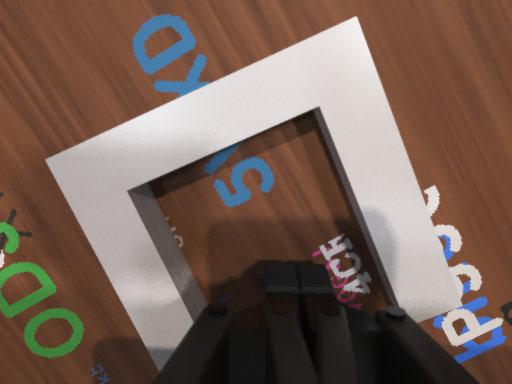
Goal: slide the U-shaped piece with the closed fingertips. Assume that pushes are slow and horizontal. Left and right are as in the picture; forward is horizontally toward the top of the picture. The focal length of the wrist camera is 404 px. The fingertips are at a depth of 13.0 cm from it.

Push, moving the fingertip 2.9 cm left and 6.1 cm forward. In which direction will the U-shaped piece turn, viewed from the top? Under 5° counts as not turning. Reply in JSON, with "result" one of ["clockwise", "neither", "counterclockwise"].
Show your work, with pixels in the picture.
The push goes from (294, 297) to (197, 101).
In the picture, it goes mostly up.
The center of mass is at (248, 199).
The push's line passes through the center of mass.
Pushing up, through the center of mass, slides it with almost no turn.
Answer: {"result": "neither"}
